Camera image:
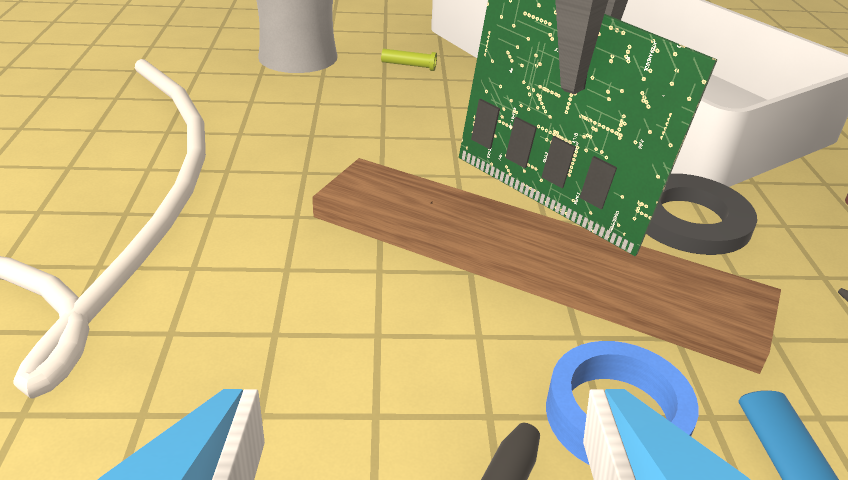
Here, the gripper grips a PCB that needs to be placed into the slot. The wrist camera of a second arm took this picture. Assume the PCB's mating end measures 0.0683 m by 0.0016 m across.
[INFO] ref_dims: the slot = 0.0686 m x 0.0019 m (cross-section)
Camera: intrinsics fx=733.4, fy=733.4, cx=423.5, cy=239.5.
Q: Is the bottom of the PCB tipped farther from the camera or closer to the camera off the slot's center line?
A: Farther
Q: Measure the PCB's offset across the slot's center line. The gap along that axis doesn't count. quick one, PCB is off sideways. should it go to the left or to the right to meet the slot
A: to the left
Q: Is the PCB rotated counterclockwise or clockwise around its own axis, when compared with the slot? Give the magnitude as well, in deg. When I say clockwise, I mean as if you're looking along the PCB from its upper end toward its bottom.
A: Clockwise, 13°
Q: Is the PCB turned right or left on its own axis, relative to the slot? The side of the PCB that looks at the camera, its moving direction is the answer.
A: Left
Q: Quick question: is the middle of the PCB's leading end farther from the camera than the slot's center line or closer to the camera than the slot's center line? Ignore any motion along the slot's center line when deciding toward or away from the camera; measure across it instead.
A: Farther
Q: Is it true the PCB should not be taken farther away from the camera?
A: Yes
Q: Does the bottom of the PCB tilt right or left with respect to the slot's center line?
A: Left
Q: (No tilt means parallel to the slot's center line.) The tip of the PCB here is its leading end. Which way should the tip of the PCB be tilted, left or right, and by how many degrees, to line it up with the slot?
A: Right, 5 degrees
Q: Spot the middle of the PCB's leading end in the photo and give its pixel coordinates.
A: (542, 203)
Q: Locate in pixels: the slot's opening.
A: (525, 232)
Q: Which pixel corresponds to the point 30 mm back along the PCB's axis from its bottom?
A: (565, 122)
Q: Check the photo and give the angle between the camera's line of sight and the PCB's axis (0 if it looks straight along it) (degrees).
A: 56°
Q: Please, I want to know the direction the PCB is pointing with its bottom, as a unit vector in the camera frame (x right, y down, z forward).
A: [-0.13, 0.77, 0.63]
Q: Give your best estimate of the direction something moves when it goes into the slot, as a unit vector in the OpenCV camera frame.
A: [-0.05, 0.80, 0.60]
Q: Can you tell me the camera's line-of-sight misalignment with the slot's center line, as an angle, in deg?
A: 55°
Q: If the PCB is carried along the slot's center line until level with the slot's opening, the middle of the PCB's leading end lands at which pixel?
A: (538, 226)
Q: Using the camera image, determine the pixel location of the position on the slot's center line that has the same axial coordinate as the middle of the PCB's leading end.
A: (528, 208)
